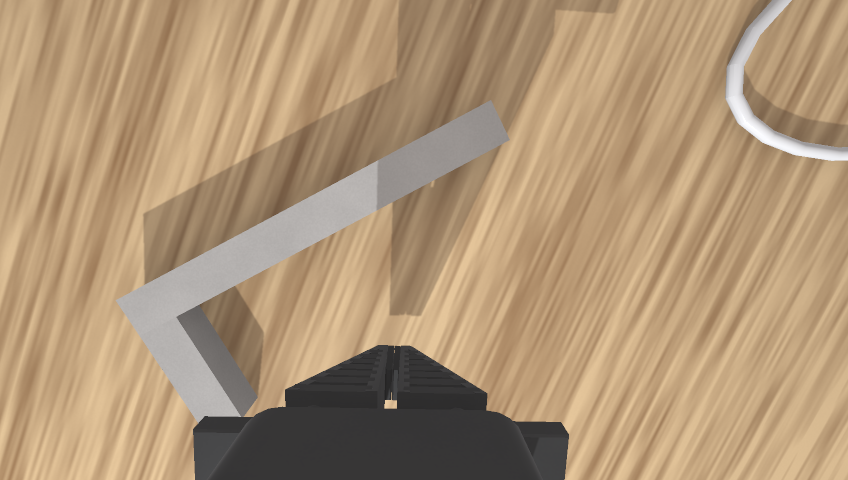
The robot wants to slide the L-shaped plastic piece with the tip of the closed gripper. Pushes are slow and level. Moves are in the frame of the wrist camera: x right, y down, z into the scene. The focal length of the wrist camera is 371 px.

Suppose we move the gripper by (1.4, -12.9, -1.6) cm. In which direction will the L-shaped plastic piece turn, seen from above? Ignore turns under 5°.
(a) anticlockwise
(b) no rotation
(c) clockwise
a

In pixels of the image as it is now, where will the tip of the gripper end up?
(429, 17)

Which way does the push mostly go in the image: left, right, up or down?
up

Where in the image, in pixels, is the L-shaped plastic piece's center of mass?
(289, 254)
